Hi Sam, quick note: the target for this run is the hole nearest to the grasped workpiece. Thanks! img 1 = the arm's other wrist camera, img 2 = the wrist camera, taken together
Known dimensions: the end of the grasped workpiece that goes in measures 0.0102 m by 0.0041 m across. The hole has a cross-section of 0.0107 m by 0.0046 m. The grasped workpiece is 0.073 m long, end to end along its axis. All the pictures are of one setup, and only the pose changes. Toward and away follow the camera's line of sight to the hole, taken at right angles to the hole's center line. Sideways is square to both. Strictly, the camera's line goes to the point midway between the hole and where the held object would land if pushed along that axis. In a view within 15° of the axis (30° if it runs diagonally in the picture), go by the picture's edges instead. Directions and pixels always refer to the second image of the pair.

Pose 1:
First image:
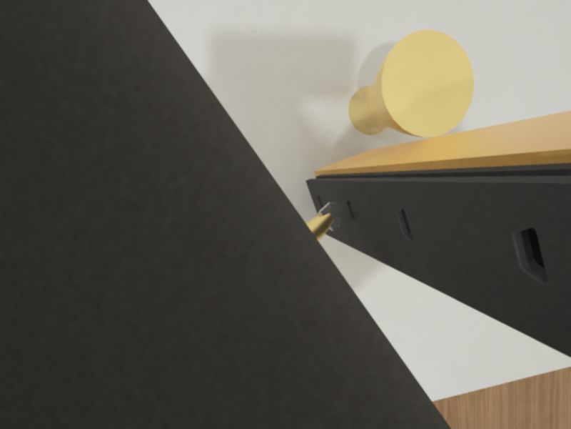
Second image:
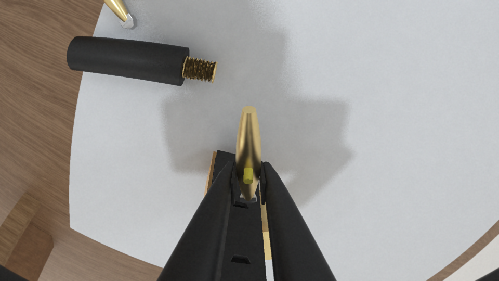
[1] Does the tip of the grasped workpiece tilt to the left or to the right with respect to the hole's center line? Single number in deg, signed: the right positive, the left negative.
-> 11.0
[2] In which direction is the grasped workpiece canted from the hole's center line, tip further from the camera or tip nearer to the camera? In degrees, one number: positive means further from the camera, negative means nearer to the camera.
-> 17.4
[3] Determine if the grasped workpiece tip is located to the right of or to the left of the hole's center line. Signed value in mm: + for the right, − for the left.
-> 3.9
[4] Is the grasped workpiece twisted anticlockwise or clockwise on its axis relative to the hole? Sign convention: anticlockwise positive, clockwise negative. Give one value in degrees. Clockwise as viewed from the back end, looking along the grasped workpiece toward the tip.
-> 0.0
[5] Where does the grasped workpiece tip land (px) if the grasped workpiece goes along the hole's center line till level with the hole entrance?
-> x=246, y=206

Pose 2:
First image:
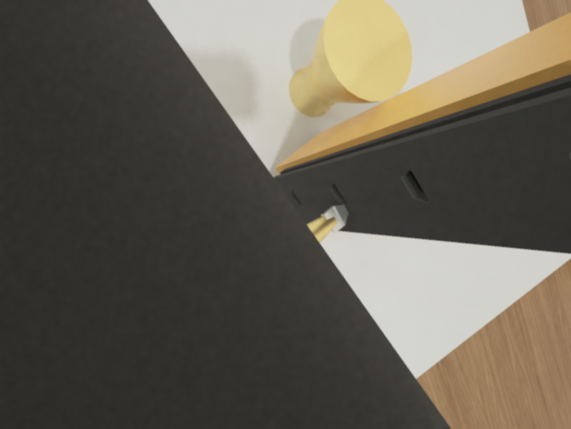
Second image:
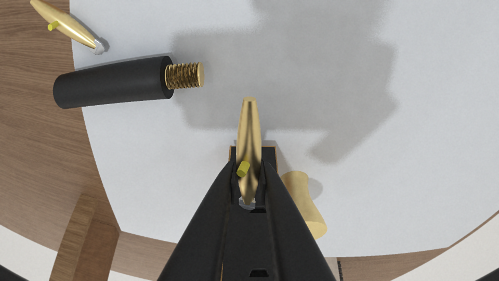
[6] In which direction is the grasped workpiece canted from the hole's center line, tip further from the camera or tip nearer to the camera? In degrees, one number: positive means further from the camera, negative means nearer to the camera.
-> -8.2
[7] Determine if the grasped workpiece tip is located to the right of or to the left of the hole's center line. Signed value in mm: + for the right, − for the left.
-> -6.5
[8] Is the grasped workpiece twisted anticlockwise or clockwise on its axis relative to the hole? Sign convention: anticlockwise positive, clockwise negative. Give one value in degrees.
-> -16.1
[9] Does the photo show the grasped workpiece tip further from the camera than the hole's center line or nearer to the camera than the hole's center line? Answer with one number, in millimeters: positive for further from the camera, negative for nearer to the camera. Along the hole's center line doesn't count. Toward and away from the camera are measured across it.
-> 0.3
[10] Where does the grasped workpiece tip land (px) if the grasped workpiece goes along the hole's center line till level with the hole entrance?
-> x=247, y=208

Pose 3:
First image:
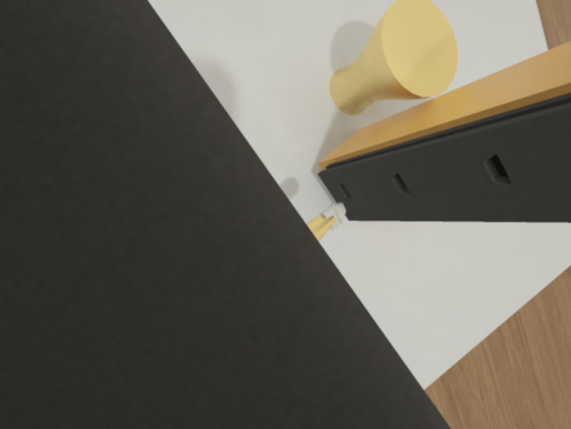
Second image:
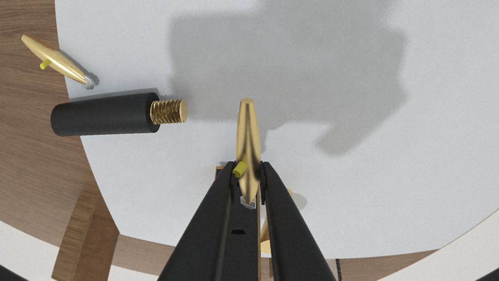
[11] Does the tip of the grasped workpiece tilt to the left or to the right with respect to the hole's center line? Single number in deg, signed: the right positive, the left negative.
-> 1.1
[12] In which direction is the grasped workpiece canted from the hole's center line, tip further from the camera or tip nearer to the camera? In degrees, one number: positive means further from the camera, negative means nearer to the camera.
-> -8.1
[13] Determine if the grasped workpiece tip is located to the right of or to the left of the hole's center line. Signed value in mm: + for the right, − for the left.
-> 7.8
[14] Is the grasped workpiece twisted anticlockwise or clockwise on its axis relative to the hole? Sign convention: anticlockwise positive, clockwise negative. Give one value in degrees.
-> -25.6
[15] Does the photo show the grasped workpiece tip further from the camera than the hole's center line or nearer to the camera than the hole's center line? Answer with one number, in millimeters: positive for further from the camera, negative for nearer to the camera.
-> 5.7
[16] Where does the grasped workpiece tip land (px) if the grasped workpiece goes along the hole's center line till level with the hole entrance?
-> x=249, y=223

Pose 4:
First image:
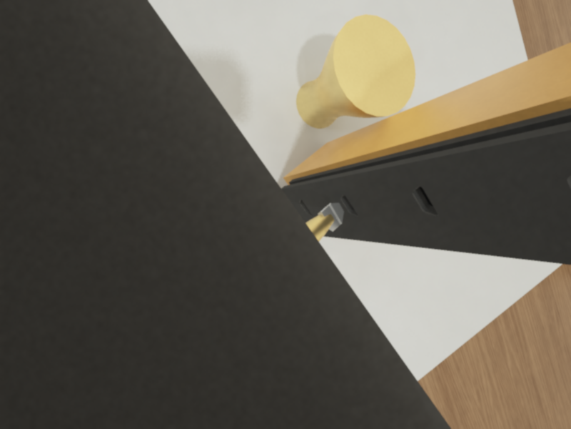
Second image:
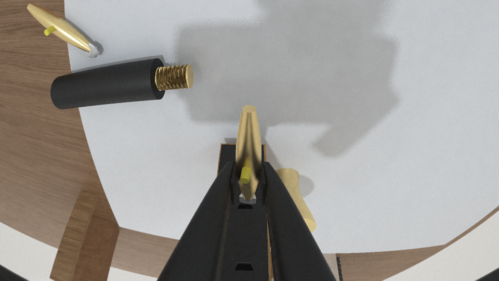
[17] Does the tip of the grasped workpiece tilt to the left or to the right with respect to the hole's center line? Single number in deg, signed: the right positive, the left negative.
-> 0.0
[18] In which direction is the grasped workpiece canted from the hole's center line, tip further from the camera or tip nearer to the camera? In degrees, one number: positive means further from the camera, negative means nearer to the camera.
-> 0.0
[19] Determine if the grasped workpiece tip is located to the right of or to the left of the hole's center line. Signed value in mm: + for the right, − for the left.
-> 1.9
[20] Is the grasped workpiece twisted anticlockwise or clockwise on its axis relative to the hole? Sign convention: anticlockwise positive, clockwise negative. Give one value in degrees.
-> -8.0
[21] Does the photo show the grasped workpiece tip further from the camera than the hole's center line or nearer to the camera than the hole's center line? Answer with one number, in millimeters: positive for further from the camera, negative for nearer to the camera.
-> 0.2
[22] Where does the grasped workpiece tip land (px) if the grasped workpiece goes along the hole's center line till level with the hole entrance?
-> x=248, y=205

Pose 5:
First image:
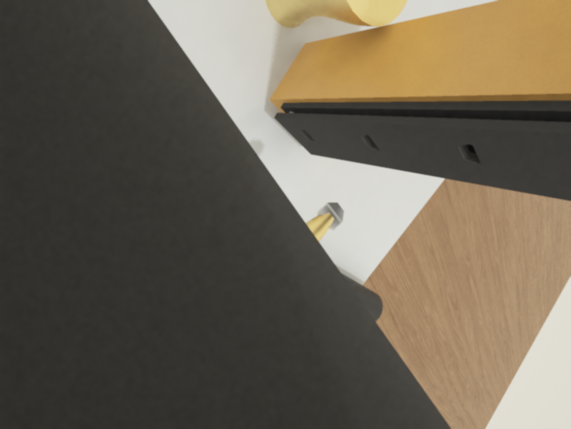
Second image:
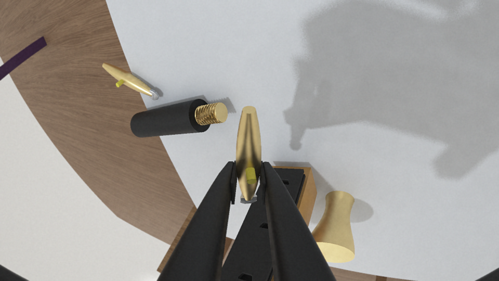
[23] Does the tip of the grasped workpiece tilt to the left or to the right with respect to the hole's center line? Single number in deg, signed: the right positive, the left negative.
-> -15.7
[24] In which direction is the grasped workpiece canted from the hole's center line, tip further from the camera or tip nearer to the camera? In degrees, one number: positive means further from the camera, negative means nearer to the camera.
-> 15.3
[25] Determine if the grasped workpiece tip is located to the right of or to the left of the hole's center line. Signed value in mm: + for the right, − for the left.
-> -2.5
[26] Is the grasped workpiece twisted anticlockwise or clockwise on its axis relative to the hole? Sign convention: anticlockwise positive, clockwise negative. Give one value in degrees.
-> 28.8
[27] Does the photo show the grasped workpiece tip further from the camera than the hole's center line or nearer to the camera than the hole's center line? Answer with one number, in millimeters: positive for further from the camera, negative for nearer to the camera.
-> 2.7
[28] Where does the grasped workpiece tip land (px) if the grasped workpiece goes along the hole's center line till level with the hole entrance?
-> x=262, y=224
